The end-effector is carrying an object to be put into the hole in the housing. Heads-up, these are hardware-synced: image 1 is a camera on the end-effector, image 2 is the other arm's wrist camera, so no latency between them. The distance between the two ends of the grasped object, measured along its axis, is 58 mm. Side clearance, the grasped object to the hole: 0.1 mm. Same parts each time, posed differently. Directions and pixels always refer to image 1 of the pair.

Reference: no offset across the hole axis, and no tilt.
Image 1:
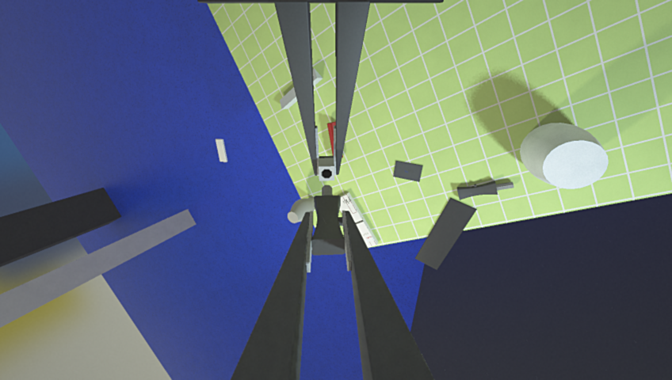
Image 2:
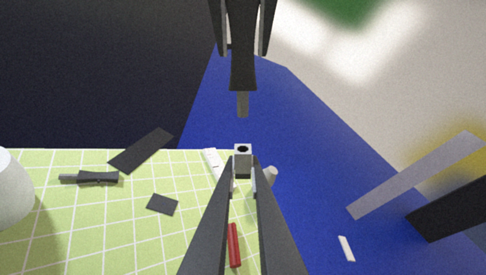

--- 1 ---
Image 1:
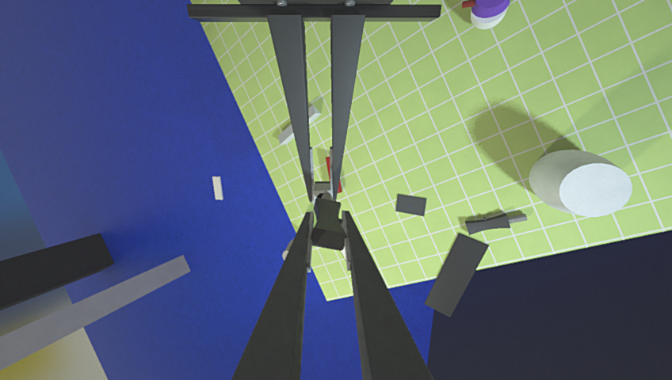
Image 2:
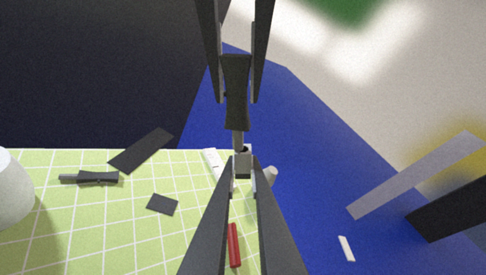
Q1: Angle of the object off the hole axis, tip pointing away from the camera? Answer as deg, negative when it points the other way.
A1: 0

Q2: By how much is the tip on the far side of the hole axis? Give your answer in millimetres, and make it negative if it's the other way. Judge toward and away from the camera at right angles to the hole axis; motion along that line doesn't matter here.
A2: -1

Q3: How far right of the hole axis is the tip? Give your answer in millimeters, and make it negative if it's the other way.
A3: 3

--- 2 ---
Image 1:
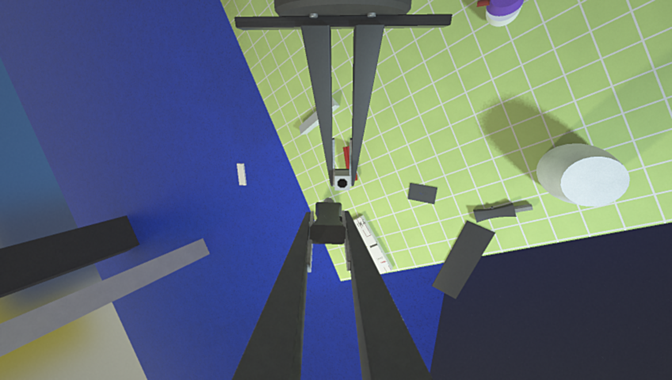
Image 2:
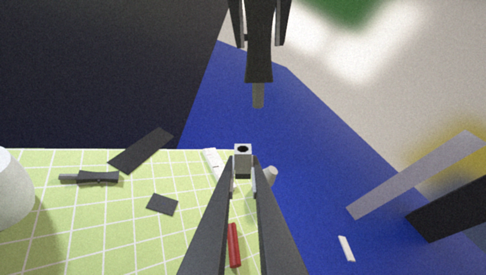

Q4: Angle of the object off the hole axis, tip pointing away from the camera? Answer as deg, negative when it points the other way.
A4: 8

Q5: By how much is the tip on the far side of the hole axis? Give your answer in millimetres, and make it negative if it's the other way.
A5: 4

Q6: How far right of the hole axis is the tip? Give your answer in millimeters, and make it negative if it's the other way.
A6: -9

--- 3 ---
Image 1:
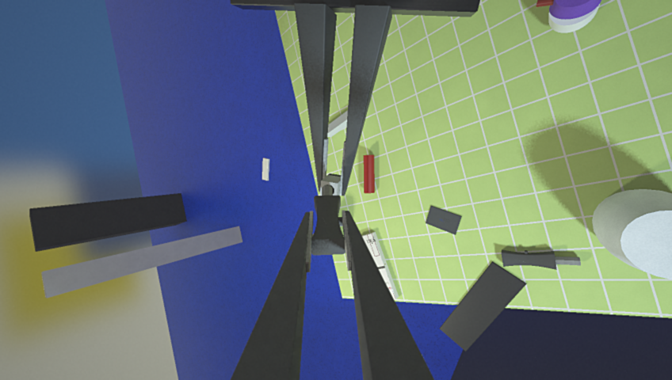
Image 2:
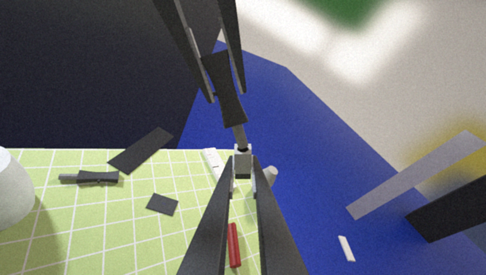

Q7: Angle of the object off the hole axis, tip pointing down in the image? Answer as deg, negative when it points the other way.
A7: -11

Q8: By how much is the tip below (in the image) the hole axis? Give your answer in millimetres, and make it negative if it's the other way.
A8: -2

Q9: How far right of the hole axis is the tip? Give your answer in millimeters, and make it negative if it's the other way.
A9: 0
